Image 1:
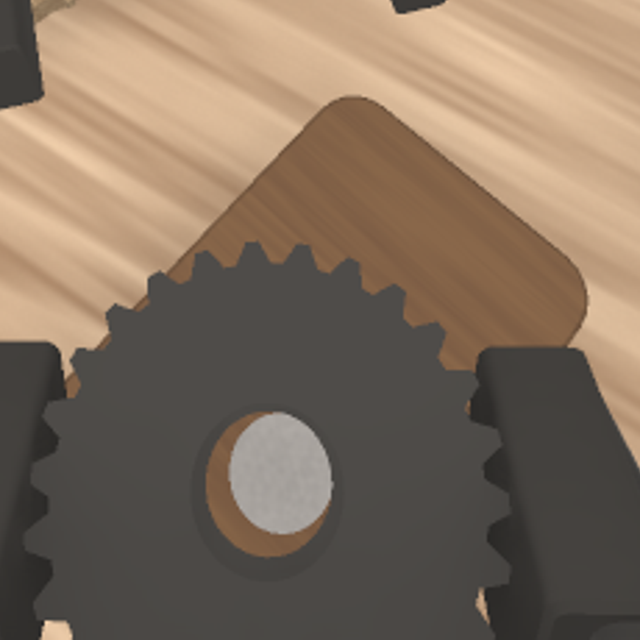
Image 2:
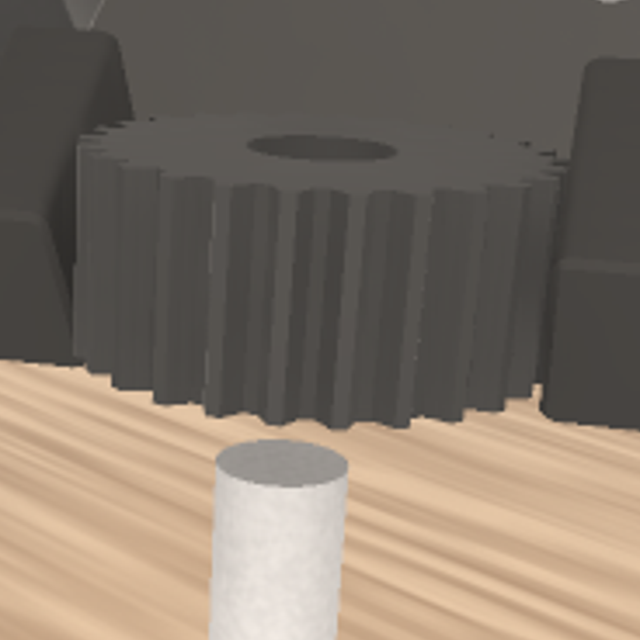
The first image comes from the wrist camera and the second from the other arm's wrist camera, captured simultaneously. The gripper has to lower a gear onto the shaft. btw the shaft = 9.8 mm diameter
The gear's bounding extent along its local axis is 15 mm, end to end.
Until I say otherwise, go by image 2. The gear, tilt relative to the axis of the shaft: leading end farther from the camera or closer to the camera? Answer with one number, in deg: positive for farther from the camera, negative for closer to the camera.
-1

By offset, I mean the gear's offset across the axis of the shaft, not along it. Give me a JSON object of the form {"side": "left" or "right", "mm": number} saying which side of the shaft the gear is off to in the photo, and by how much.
{"side": "right", "mm": 1.3}

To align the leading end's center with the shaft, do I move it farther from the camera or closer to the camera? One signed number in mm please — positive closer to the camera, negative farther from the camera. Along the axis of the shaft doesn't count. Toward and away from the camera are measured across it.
0.4
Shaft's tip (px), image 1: (282, 471)
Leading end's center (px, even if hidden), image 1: (268, 481)
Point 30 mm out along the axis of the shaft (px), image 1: (289, 475)
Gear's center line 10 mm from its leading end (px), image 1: (267, 485)
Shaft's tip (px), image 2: (282, 462)
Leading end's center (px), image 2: (307, 352)
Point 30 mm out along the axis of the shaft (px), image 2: (305, 44)
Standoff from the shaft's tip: 8.4 mm
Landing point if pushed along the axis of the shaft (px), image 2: (300, 461)
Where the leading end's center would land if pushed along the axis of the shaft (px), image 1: (268, 479)
